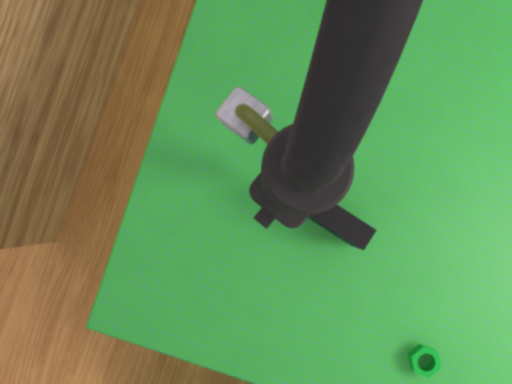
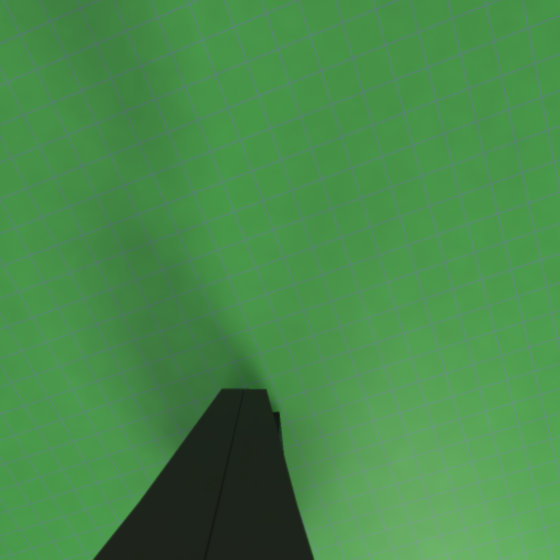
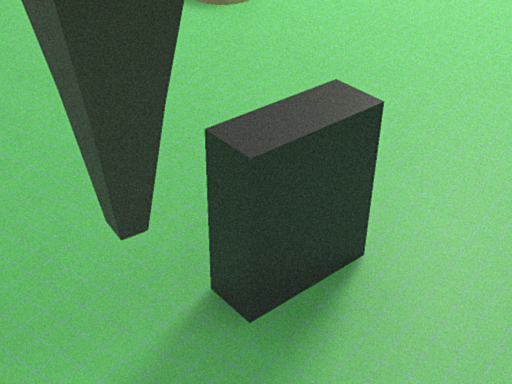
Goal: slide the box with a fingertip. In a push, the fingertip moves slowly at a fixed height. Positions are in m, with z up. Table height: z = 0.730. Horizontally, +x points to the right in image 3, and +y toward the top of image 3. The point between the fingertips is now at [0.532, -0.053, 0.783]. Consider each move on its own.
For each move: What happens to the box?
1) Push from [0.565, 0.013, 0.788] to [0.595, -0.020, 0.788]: It starts to tip over.
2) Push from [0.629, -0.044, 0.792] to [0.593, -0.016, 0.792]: It starts to tip over.
